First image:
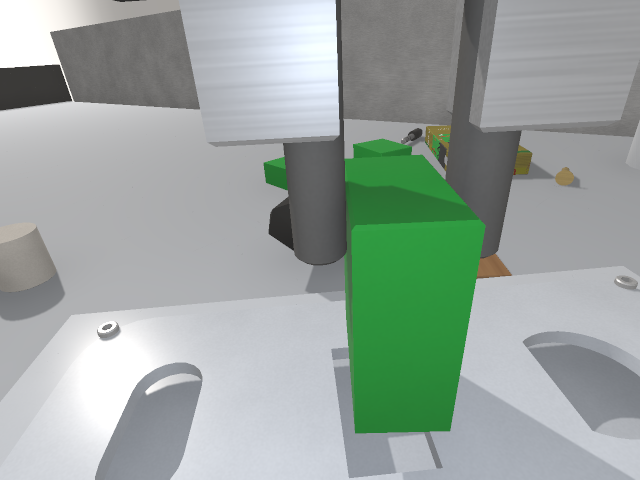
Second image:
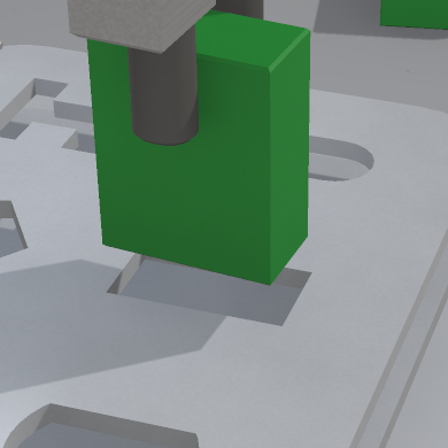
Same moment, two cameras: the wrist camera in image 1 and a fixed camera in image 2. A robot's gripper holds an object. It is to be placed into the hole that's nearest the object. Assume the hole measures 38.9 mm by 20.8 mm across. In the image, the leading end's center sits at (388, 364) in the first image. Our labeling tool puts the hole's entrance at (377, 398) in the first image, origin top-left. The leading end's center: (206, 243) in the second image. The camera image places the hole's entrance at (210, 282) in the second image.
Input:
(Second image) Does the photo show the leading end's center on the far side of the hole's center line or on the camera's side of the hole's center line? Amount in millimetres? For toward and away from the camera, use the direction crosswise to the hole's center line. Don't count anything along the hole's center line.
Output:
Camera's side, 2.6 mm
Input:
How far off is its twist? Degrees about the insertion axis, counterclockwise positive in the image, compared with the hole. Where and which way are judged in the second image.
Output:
-5
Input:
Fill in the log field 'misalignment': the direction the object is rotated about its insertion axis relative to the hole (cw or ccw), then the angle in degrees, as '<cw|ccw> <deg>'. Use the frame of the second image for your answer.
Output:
cw 5
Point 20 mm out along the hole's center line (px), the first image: (378, 341)
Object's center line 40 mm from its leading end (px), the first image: (394, 220)
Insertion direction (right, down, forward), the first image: [0.06, 0.88, 0.47]
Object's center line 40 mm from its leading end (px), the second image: (200, 68)
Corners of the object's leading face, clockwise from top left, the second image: (147, 203), (303, 240), (269, 285), (107, 246)
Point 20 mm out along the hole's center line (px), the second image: (208, 201)
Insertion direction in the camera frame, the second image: [-0.04, 0.81, 0.58]
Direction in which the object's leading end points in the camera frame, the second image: [-0.04, 0.81, 0.58]
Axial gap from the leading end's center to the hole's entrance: 11.6 mm
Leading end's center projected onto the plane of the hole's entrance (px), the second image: (207, 289)
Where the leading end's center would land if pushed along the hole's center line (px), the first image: (387, 396)
